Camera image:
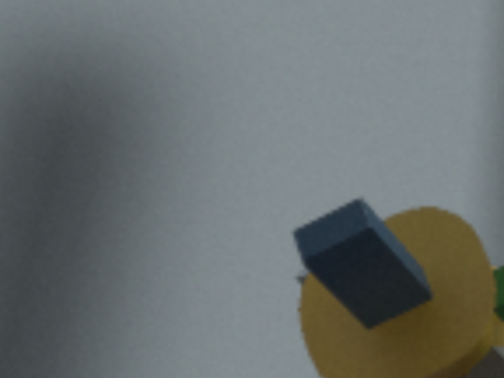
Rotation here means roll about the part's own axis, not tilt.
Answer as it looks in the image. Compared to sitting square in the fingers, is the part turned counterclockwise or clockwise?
Clockwise
